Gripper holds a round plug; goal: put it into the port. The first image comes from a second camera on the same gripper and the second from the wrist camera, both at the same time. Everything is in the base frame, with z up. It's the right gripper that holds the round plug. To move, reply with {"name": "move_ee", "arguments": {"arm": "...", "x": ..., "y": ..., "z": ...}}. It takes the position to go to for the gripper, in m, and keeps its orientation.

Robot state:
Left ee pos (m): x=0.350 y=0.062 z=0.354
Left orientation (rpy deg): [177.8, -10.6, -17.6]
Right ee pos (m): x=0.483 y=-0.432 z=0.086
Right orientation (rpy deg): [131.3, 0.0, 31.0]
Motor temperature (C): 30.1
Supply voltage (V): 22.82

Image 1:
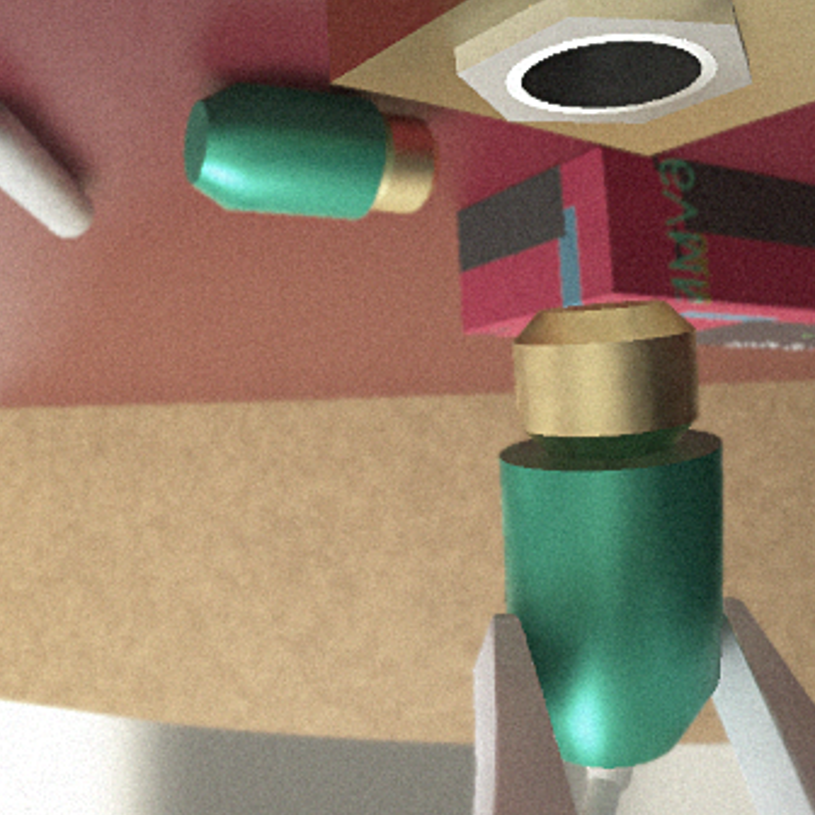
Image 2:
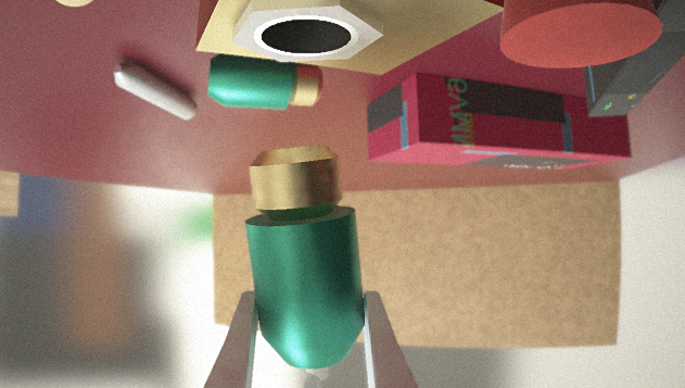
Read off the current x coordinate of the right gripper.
0.483
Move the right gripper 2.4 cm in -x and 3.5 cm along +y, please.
{"name": "move_ee", "arguments": {"arm": "right", "x": 0.459, "y": -0.397, "z": 0.086}}
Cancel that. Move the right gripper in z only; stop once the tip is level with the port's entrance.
{"name": "move_ee", "arguments": {"arm": "right", "x": 0.483, "y": -0.432, "z": 0.063}}
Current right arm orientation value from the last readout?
[131.3, 0.0, 31.0]
